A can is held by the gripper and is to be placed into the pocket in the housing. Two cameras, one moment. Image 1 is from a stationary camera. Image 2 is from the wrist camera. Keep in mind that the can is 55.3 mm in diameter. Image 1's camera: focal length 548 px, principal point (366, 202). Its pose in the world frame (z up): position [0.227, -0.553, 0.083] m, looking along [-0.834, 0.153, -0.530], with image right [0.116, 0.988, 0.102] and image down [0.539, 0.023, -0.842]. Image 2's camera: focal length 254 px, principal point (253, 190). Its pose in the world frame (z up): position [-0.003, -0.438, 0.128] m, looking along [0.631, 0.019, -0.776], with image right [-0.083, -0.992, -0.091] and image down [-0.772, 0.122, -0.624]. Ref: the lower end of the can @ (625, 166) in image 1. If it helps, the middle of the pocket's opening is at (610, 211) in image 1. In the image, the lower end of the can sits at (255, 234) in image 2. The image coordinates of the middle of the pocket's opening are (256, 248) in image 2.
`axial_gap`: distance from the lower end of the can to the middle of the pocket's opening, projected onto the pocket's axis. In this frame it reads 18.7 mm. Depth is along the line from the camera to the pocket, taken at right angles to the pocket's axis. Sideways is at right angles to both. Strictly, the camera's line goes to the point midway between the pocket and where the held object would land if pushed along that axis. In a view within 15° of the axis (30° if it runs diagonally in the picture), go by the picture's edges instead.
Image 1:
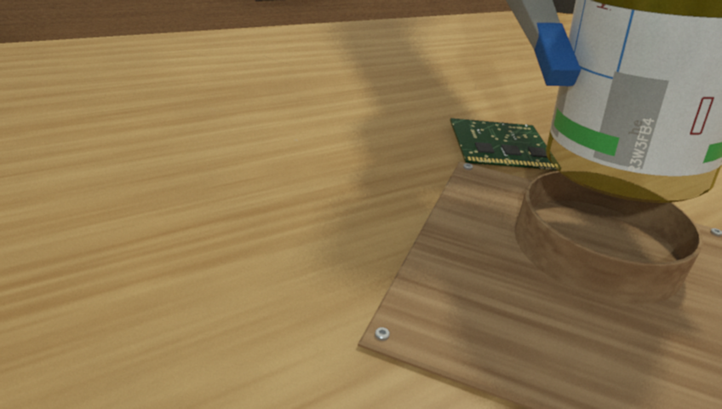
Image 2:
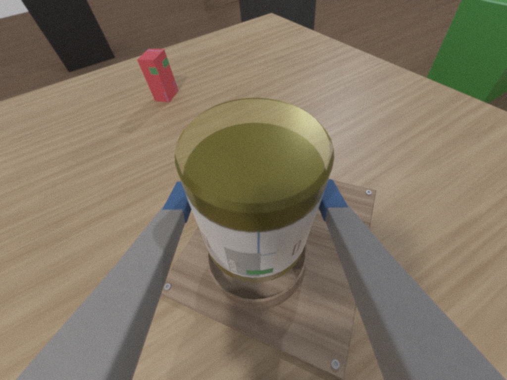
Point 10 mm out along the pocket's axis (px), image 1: (620, 188)
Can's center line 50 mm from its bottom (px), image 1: (666, 21)
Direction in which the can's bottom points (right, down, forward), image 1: [-0.02, 0.87, 0.50]
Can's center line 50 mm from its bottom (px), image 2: (254, 179)
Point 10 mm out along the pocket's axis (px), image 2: (254, 241)
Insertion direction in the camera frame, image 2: [0.09, 0.62, 0.78]
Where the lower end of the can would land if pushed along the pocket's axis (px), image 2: (257, 248)
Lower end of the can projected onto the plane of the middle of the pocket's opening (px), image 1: (607, 210)
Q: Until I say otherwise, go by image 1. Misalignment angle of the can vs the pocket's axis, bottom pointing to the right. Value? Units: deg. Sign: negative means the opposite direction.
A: 5
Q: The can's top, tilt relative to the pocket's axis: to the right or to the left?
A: Left
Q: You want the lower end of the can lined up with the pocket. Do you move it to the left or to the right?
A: Right
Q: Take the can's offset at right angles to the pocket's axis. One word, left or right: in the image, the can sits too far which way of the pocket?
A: left
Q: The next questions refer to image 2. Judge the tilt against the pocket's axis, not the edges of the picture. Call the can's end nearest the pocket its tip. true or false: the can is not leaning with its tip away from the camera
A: false
